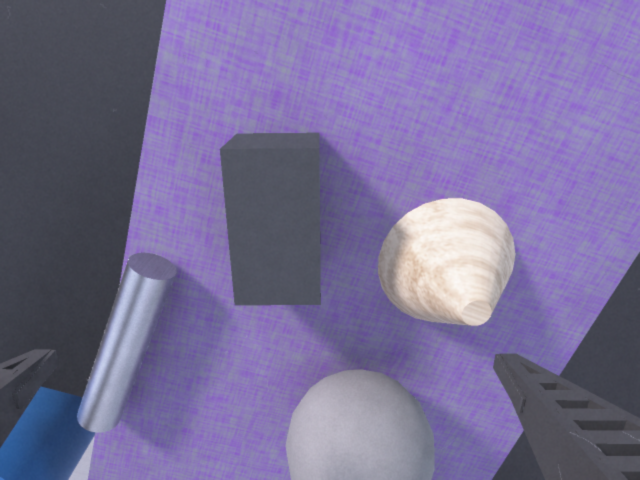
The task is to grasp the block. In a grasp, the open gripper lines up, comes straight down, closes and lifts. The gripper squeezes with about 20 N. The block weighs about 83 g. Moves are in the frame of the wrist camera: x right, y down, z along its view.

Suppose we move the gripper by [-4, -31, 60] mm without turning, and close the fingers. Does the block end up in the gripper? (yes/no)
no

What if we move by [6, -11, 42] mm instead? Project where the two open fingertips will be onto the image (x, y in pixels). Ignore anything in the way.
[146, 293] and [462, 296]

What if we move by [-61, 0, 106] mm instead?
[61, 299] and [285, 301]
